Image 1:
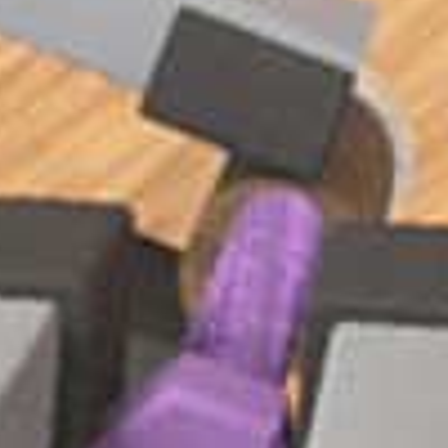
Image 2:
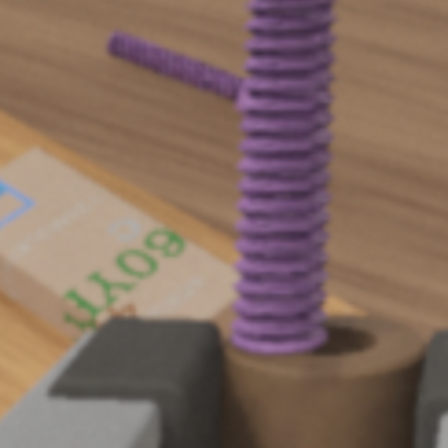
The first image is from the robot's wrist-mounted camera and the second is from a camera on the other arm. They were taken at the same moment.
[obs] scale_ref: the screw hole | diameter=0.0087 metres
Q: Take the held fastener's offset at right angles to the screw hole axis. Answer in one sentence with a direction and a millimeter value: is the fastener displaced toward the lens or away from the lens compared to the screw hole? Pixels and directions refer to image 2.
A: It is displaced 1 mm toward the lens.
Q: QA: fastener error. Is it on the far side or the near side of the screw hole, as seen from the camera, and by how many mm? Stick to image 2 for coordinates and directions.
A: Near side, 1 mm
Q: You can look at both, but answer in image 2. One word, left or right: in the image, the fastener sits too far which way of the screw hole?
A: left
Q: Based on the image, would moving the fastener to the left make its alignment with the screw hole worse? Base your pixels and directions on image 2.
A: Yes
